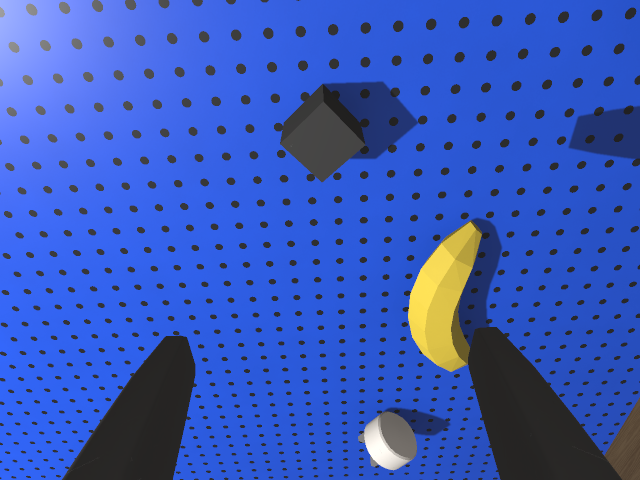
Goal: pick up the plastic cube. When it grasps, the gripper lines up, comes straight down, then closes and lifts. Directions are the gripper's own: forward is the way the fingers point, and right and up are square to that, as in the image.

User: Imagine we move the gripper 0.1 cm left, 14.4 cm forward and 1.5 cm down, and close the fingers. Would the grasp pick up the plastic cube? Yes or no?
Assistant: No

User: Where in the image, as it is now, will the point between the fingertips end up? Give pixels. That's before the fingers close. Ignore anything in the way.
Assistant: (323, 165)

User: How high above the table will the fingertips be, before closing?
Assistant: 1.1 cm
